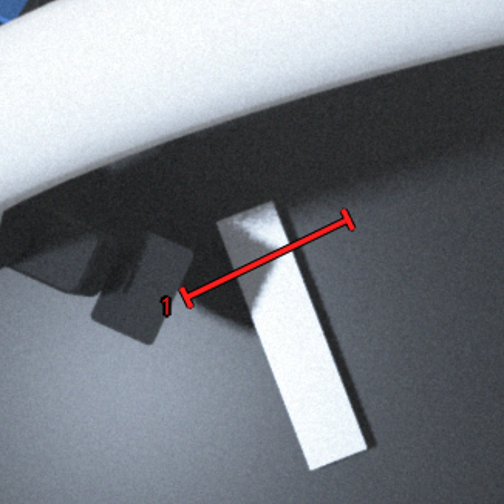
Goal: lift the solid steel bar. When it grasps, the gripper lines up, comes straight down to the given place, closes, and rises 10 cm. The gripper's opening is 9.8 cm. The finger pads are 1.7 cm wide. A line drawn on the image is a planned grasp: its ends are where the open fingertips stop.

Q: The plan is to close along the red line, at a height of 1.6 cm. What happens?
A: It swings in the fingers, since they grip too far from its center of mass.
